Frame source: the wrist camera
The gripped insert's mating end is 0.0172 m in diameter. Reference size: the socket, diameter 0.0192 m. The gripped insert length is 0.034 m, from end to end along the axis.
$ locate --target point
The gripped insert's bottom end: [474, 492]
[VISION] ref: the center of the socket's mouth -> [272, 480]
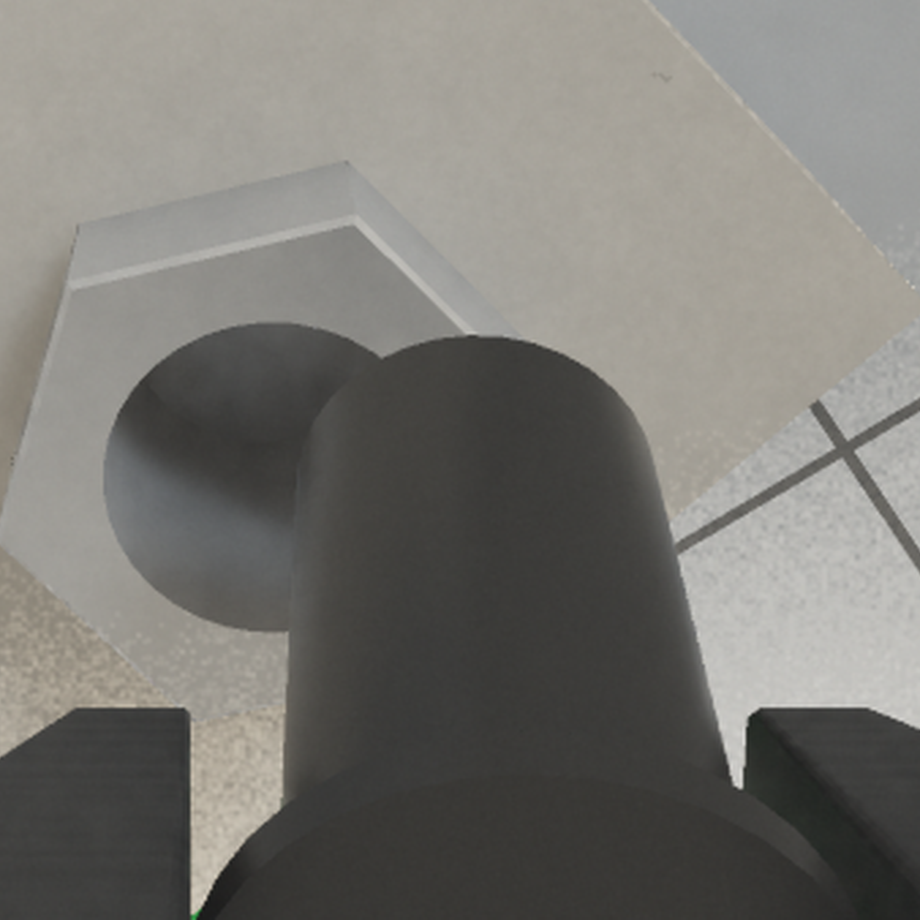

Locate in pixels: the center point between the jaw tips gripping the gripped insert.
[466, 779]
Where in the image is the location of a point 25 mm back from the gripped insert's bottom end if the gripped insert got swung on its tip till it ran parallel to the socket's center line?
[552, 802]
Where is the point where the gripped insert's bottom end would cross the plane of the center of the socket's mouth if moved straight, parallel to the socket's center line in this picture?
[441, 362]
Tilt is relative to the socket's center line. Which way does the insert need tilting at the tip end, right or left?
Left
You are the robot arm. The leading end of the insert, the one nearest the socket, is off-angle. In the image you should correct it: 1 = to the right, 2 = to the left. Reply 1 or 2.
2
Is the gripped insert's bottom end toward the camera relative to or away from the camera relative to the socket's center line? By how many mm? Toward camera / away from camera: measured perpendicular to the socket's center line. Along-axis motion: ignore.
Toward, 5.8 mm
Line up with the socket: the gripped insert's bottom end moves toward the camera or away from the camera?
Away
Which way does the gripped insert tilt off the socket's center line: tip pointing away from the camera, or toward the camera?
Toward
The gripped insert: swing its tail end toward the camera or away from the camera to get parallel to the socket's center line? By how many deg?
Toward, 6°
